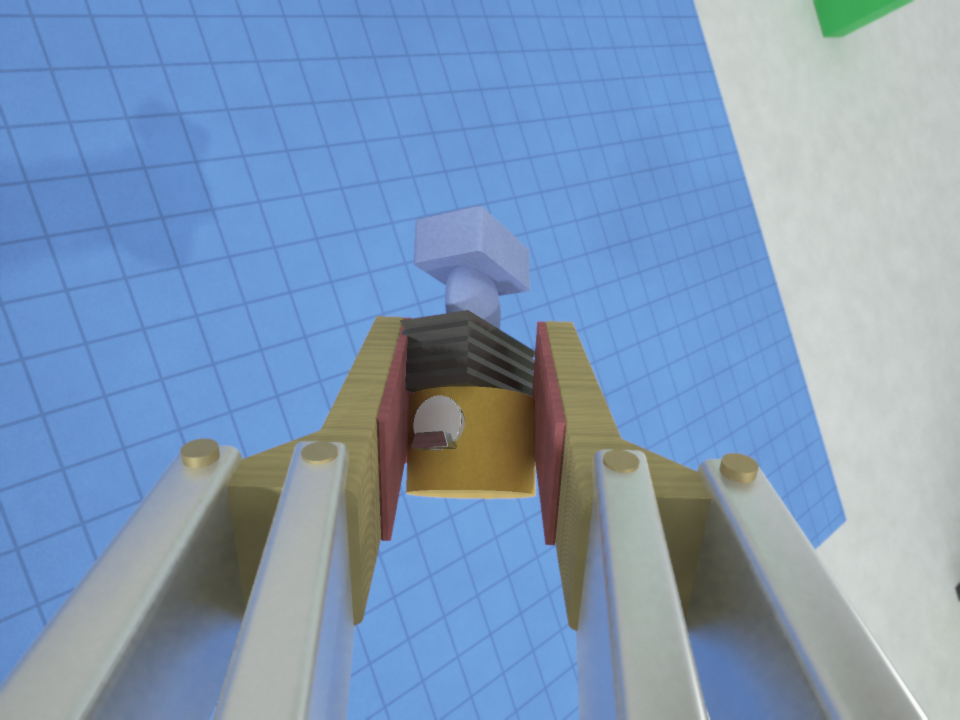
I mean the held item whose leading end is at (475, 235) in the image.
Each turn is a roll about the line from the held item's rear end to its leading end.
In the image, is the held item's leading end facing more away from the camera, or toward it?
away

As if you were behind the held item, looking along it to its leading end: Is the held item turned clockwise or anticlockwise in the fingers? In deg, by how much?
28 degrees anticlockwise

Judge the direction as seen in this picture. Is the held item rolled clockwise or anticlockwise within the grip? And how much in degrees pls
28 degrees anticlockwise

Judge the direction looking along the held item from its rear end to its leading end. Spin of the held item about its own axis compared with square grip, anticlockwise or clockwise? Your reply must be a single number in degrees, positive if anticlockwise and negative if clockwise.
+28
